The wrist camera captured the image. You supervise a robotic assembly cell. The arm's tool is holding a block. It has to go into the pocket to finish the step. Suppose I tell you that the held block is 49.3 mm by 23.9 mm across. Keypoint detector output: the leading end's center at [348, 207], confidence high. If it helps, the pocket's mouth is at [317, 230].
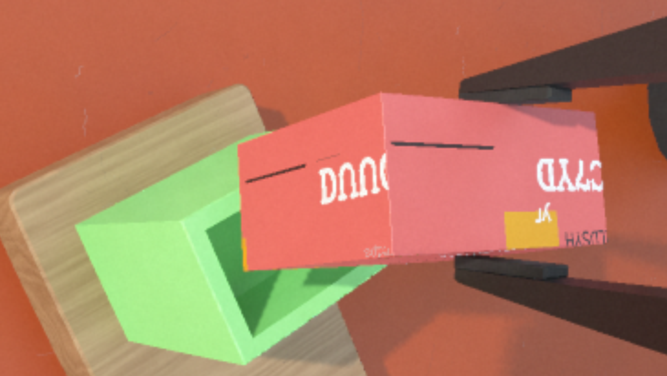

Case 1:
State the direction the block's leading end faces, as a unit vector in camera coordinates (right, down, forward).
[-0.51, 0.18, 0.84]
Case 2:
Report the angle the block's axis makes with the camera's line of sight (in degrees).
35°
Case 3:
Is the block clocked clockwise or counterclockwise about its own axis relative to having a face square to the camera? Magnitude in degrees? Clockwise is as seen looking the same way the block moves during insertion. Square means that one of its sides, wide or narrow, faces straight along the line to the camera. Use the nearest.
clockwise, 9°
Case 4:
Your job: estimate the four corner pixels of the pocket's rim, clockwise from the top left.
[204, 230], [374, 132], [411, 229], [252, 338]
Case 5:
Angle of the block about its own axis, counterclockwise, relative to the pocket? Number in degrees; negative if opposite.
-26
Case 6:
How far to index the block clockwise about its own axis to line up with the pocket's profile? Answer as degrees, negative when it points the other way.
-26
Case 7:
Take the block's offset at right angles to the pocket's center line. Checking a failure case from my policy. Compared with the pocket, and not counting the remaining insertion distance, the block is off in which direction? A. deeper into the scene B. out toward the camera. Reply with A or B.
B
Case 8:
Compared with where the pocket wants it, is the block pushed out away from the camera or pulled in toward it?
Pulled in
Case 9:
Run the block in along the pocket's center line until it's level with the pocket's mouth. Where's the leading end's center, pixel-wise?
[308, 209]
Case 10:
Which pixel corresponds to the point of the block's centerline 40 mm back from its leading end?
[485, 180]
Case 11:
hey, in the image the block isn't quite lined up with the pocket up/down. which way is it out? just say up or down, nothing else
up
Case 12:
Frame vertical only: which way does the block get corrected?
Toward the bottom
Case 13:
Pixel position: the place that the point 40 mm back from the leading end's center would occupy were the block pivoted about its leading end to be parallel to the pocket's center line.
[500, 196]
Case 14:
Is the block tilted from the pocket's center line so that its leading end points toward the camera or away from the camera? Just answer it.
away
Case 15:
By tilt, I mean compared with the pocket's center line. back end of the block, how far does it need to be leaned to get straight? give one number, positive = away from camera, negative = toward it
+5°
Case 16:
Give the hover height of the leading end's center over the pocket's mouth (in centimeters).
1.3 cm
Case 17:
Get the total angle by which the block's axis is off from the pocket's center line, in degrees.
6°
